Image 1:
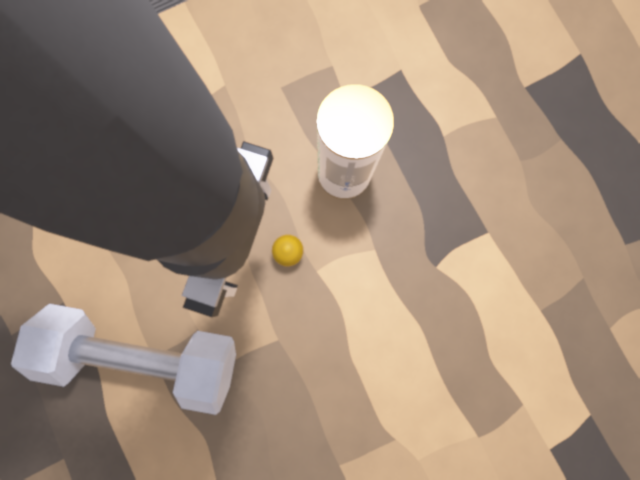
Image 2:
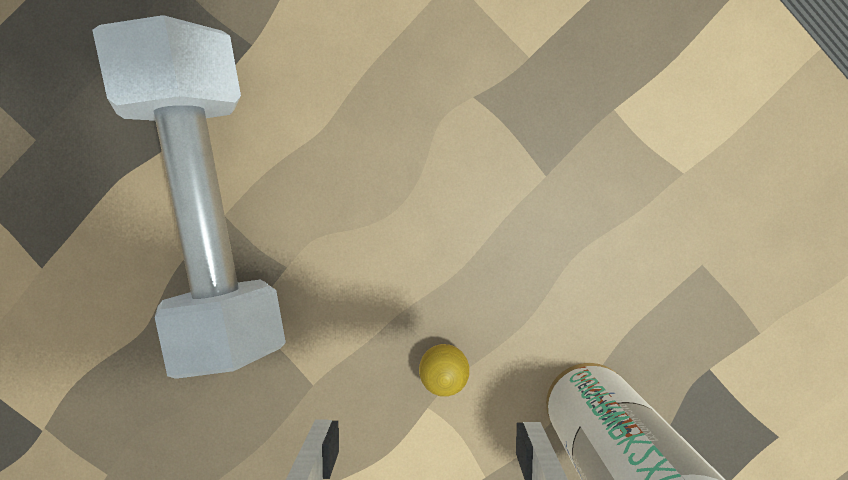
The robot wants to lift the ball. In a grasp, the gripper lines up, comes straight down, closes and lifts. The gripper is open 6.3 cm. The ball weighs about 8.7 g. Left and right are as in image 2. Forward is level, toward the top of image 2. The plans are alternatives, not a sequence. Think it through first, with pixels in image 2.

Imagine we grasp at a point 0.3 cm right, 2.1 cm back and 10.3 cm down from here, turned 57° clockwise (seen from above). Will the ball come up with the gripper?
Open fingertips: (403, 328) and (460, 413)
Their height above the table: 1.7 cm
Way in: clear.
The fingers overlap it by 1.4 cm from their tips.
Width at the pads: 2.9 cm
Once gripped, the pads press on it about 10° from head-on.
Weight: about 8.7 g
Center of mass: (444, 369), 0.6 cm horizontally from the middle of where it's gripped
The pads can hold that.
Answer: Yes.

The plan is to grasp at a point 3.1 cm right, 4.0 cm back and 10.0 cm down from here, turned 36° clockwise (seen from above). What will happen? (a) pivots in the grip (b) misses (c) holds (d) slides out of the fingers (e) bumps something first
Open fingertips: (438, 374) and (522, 435)
Their height above the table: 2.0 cm
Way in: a finger hits the ball at (440, 378).
Answer: e

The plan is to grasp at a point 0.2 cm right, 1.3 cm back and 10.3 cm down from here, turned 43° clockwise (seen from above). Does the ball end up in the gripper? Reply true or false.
Open fingertips: (393, 323) and (470, 393)
Their height above the table: 1.7 cm
Way in: clear.
The fingers overlap it by 1.3 cm from their tips.
Width at the pads: 2.9 cm
Once gripped, the pads press on it about 10° from head-on.
Weight: about 8.7 g
Center of mass: (444, 369), 0.1 cm horizontally from the middle of where it's gripped
The pads can hold that.
Answer: true
